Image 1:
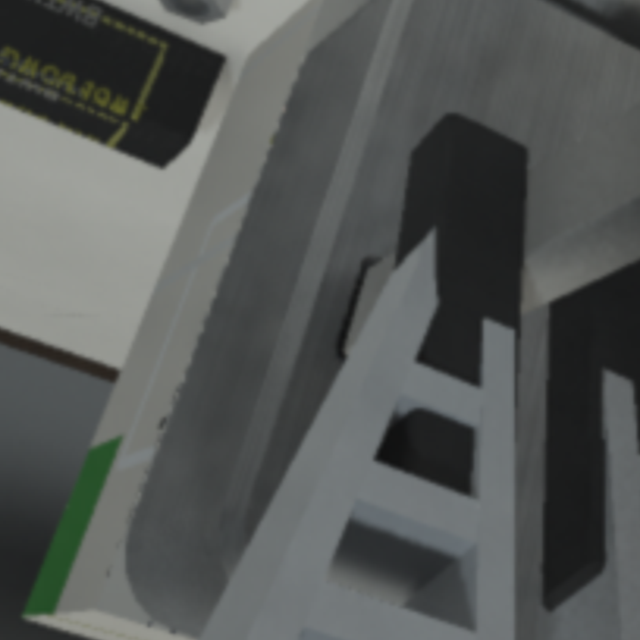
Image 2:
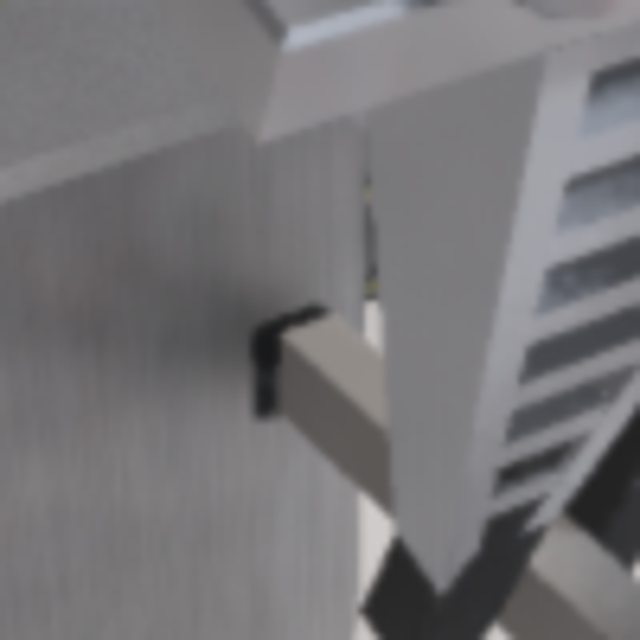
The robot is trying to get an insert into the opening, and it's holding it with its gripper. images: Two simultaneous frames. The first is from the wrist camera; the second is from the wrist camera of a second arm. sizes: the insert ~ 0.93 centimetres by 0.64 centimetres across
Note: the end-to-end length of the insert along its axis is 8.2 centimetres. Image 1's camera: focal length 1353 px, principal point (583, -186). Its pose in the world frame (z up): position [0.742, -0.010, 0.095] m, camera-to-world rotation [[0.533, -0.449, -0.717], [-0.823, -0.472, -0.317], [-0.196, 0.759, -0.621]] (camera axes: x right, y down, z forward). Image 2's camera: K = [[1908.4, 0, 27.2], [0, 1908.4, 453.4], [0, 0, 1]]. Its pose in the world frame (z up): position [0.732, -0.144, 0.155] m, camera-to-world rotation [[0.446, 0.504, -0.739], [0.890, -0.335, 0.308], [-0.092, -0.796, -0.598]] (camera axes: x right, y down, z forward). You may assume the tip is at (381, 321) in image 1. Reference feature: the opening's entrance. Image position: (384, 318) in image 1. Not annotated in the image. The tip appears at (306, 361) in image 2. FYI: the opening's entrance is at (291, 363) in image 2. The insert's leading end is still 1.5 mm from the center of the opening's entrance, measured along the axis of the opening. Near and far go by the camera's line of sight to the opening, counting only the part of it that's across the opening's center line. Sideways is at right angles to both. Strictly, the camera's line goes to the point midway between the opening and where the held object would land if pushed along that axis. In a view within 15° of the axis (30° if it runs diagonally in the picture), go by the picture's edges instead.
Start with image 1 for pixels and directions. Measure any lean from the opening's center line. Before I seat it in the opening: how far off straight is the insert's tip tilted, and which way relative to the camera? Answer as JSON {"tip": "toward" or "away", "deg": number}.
{"tip": "toward", "deg": 2}

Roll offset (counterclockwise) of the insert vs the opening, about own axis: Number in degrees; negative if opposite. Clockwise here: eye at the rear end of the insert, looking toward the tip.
-1

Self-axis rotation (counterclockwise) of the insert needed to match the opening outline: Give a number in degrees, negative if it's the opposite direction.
1

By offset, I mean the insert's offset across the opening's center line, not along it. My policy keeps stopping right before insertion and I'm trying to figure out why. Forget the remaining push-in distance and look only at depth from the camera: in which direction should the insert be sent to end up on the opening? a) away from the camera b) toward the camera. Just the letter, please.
a

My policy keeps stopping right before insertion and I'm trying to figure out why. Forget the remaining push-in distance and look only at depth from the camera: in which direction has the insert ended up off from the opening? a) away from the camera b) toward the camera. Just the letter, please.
b

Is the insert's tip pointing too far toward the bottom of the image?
Yes

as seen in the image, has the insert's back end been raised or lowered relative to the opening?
it's been raised.
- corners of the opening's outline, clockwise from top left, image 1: (366, 256), (429, 282), (401, 382), (335, 357)
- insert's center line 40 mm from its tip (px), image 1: (592, 206)
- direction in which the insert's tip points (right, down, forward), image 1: [-0.54, 0.49, 0.68]
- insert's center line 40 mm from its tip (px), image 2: (585, 622)
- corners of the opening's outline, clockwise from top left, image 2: (254, 329), (325, 303), (325, 396), (257, 422)
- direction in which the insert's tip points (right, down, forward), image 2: [-0.45, -0.55, 0.70]
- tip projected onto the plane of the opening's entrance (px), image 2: (297, 354)
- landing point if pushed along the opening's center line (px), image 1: (375, 323)
